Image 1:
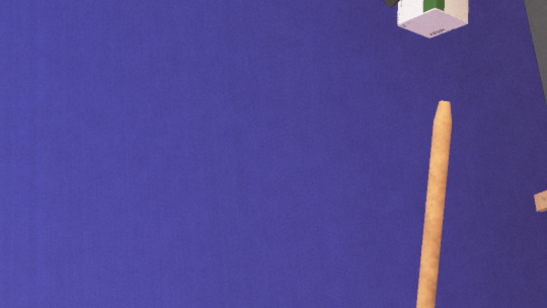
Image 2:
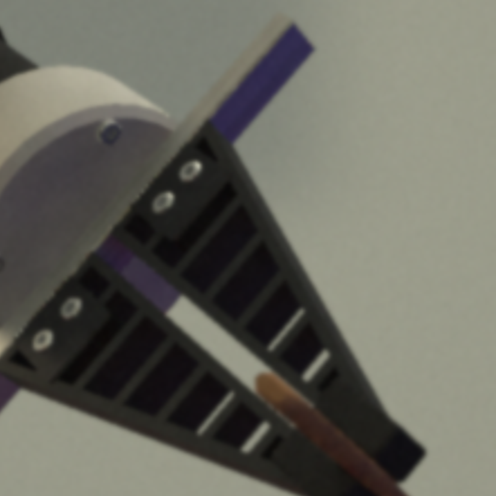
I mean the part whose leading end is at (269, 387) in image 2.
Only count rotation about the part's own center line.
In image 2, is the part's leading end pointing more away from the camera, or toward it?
Toward
